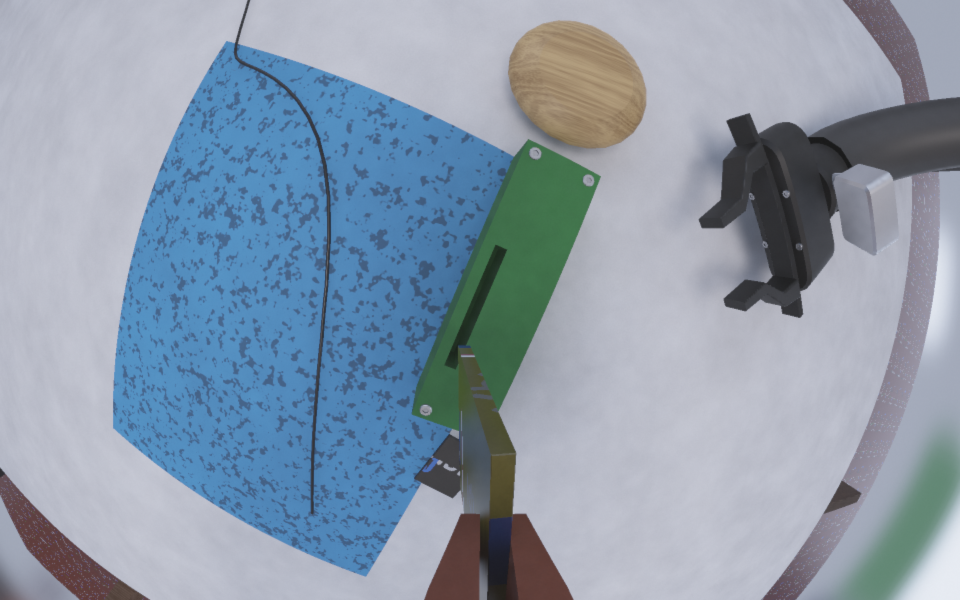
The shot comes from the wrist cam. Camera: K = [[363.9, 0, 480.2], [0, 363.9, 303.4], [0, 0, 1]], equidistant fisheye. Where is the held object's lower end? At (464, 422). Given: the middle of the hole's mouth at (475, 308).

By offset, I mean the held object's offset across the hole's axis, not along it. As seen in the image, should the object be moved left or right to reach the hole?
Right

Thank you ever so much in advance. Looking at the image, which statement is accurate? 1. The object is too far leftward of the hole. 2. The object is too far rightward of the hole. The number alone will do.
1

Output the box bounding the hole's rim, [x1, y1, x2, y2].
[444, 244, 507, 369]

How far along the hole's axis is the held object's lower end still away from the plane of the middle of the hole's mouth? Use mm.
Unclear from nearly end-on: probably 31 to 49 mm. A side view would help.

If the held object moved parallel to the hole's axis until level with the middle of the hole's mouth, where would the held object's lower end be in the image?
(459, 381)

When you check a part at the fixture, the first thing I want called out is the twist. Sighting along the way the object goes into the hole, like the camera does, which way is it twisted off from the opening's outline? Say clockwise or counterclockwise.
counterclockwise

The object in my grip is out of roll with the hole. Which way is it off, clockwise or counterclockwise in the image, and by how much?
Counterclockwise, by 23°.

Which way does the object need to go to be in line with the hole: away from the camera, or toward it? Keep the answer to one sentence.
It needs to go toward the camera.

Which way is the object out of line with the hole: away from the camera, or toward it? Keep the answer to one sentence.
It is out of line away from the camera.

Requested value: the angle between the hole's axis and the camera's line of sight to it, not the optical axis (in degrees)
11 degrees

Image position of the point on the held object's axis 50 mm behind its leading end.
(483, 509)

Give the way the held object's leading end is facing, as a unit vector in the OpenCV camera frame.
[-0.13, -0.13, 0.98]
